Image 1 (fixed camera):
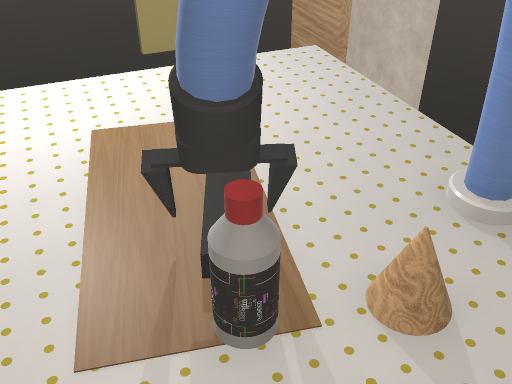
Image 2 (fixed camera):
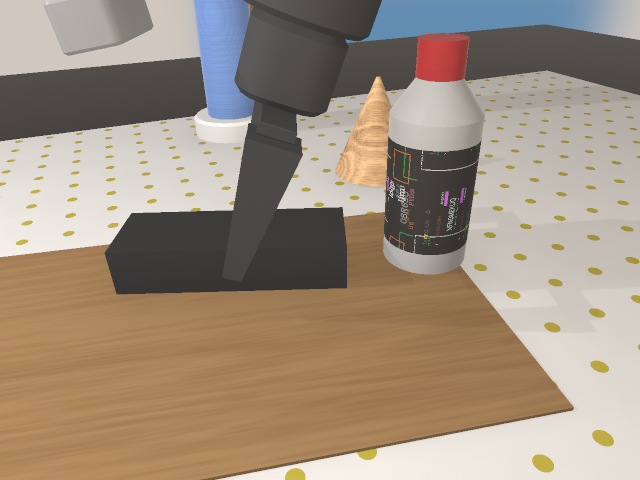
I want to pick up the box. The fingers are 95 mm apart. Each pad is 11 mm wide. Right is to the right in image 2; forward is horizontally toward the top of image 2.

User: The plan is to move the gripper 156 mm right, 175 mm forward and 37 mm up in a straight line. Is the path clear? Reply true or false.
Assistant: false
